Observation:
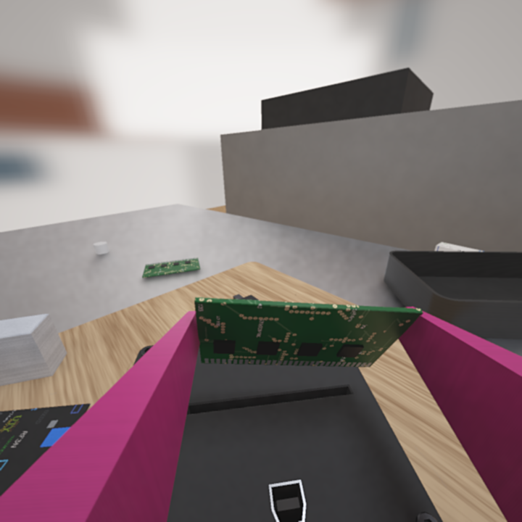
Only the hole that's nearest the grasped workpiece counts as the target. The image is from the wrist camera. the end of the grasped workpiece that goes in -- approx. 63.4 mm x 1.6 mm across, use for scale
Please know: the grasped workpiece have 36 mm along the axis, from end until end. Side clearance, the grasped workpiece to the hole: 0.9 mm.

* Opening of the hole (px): (271, 399)
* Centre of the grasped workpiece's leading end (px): (288, 363)
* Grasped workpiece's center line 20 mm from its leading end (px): (300, 335)
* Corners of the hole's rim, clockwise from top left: (188, 404), (348, 385), (352, 393), (186, 413)
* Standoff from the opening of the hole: 17.1 mm
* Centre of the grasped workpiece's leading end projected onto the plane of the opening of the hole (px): (286, 391)

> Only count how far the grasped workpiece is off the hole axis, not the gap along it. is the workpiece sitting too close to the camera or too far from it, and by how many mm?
too far from the camera, 3.7 mm

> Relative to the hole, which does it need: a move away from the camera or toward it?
toward

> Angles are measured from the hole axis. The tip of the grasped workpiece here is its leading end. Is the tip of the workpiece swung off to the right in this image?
No.

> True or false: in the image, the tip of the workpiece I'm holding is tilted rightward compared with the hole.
False

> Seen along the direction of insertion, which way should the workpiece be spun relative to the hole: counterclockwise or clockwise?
It should be spun counterclockwise.

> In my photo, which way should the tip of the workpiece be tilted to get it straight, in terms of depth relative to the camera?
Toward the camera

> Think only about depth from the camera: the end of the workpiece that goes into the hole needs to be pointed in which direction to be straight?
Toward the camera

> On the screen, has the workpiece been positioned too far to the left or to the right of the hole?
It has been positioned too far to the right.

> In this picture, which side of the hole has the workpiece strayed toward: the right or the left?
It has strayed toward the right.
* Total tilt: 16°
